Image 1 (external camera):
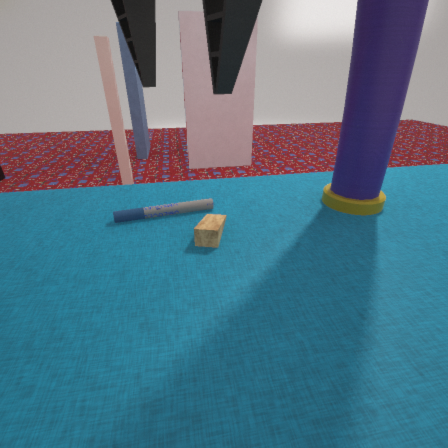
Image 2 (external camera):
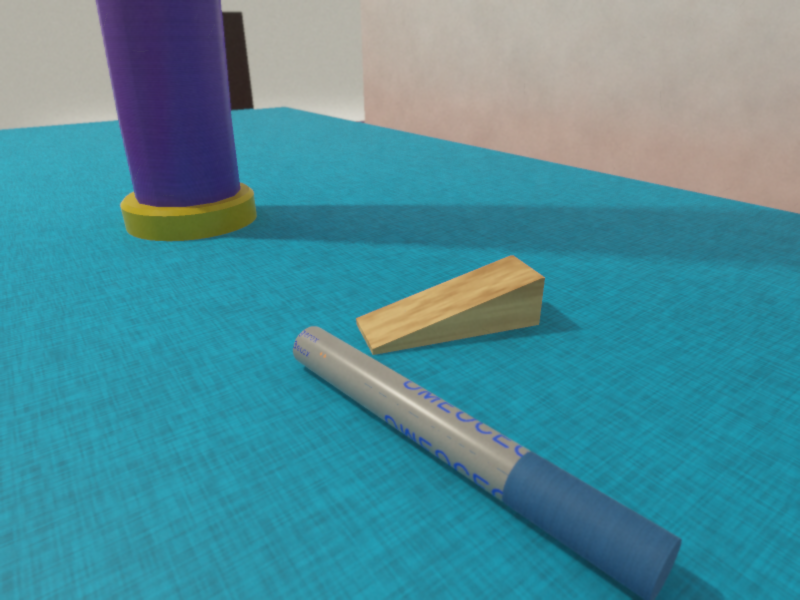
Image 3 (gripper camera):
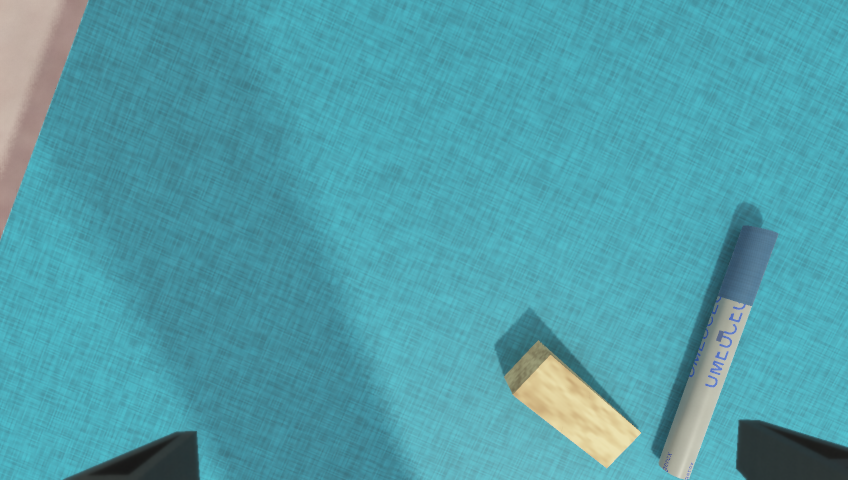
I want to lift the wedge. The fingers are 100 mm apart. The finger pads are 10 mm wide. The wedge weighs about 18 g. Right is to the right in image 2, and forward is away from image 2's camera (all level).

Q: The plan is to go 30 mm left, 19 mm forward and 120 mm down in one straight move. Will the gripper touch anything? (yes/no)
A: no
